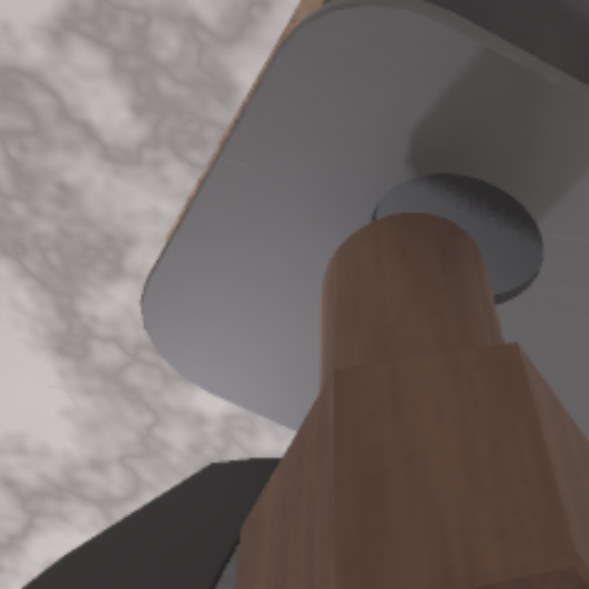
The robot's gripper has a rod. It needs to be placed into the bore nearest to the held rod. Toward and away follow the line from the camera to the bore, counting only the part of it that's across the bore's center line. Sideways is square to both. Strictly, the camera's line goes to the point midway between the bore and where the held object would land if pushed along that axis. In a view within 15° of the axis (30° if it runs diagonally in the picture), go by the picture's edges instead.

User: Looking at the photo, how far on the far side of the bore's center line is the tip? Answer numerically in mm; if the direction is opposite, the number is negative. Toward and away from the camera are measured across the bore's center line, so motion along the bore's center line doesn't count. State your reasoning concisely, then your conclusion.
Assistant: Tip at x=404, y=279, bore at x=457, y=243
Gap along the axis ≈ 4.1 mm
Pushed straight in, it lands at x=417, y=252
Its miss has a component of 22.8 px to the far side
Scale that way ≈ 7.27 px/mm
Offset = 22.8 / 7.27 = 3.1 mm
=> +3.1

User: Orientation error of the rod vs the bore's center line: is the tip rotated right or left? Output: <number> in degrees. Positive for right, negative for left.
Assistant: -13

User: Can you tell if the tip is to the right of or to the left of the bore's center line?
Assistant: Left

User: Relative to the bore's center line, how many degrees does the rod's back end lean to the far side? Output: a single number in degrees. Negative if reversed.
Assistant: -25
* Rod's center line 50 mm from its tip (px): x=441, y=574
